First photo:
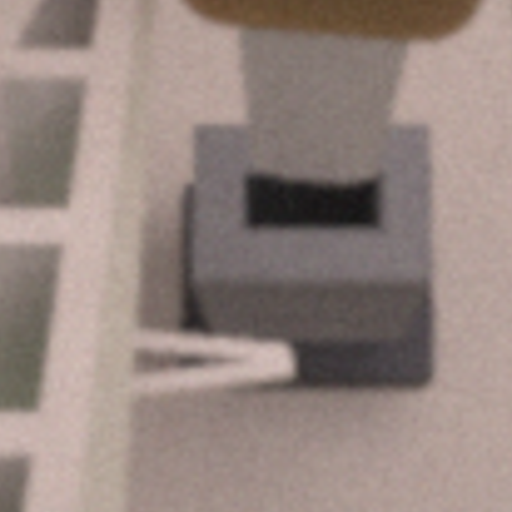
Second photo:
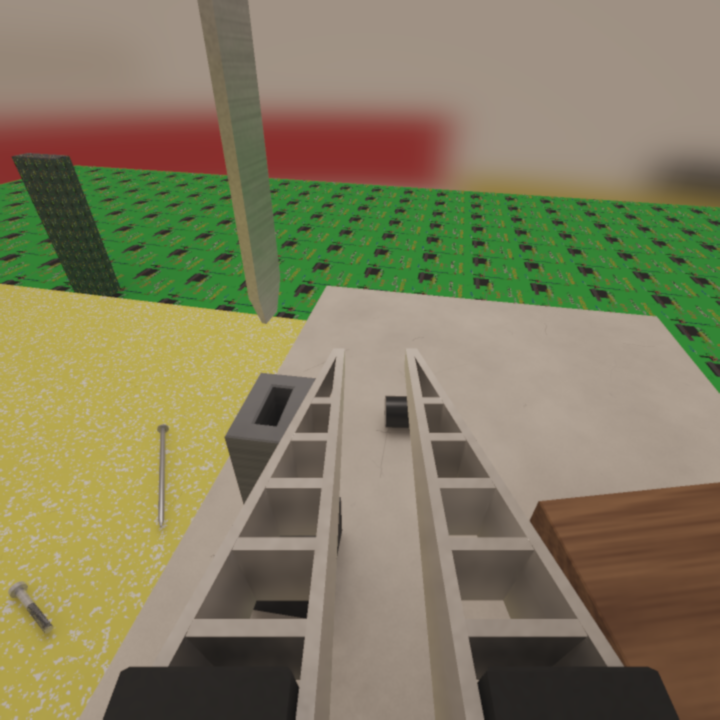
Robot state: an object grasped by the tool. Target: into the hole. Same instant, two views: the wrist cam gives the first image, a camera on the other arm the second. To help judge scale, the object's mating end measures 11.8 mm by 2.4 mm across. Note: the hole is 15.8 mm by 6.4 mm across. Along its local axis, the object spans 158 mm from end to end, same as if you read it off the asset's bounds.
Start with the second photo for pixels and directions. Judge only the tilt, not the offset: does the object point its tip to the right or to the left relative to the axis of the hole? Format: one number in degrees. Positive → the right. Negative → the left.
0
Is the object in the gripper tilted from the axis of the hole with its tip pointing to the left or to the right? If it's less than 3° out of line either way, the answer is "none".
none
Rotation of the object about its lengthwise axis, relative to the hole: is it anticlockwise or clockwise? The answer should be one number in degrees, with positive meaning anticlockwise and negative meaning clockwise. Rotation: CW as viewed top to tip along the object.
-5
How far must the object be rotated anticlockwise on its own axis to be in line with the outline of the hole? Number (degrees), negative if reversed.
+5
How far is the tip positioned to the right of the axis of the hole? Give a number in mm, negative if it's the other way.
+2
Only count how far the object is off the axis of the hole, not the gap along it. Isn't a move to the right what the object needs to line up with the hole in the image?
No
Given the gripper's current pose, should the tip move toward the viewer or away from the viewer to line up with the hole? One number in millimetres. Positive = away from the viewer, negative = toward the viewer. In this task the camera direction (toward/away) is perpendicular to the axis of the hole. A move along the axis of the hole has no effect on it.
+1
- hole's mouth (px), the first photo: [312, 200]
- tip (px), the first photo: [314, 174]
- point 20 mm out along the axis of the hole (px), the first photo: [314, 166]
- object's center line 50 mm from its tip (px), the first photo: [323, 48]
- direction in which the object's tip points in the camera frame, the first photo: [0.00, 0.33, 0.95]
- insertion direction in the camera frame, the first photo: [0.00, 0.33, 0.94]
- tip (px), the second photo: [269, 317]
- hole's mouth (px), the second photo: [274, 404]
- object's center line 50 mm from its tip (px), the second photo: [232, 54]
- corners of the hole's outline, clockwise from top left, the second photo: [272, 385], [293, 387], [276, 425], [253, 422]
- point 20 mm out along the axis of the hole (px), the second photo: [264, 346]
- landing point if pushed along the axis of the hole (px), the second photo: [282, 405]
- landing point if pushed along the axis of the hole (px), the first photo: [311, 221]
